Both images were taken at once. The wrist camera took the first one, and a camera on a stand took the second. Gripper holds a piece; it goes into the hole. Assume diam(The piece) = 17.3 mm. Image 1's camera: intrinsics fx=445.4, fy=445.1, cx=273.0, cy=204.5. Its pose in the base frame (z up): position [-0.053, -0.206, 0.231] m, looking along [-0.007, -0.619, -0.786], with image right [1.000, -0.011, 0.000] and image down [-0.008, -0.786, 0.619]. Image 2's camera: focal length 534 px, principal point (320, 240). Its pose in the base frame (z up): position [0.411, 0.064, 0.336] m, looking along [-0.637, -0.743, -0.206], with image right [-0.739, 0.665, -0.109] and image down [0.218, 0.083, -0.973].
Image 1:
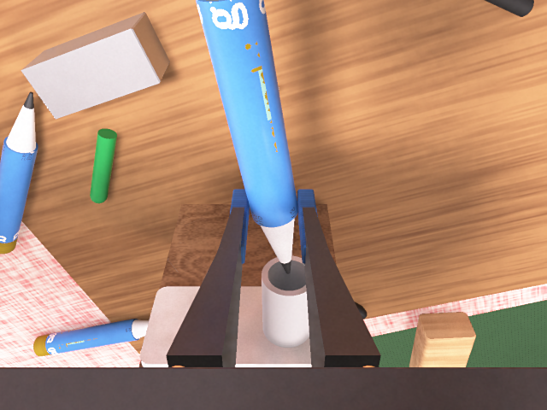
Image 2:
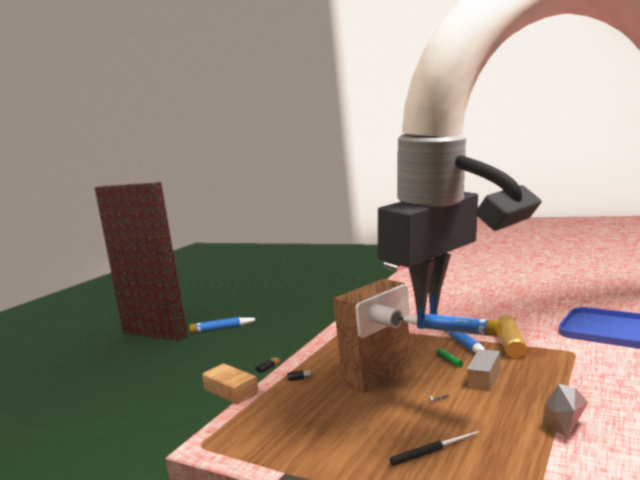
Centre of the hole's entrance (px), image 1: (288, 274)
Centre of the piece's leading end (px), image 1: (288, 272)
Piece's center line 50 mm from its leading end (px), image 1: (268, 179)
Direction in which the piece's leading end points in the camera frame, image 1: [0.16, 0.74, 0.65]
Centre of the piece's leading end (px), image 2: (398, 318)
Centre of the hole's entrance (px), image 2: (396, 318)
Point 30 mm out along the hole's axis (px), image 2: (416, 323)
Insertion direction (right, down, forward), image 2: [-0.66, -0.08, 0.75]
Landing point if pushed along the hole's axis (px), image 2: (396, 317)
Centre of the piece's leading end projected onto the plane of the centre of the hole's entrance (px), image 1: (288, 276)
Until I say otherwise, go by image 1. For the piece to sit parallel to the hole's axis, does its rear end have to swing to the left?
No
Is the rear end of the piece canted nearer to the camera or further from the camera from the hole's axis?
Nearer
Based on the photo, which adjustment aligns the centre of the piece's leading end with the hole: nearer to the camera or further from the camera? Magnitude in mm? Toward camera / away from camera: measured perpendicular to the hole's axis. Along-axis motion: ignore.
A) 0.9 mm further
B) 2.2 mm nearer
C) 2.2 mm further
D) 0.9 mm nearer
A
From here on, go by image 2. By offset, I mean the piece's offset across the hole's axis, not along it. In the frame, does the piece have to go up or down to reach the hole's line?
It has to go down in the frame.
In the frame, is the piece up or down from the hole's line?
It's up from the line in the frame.
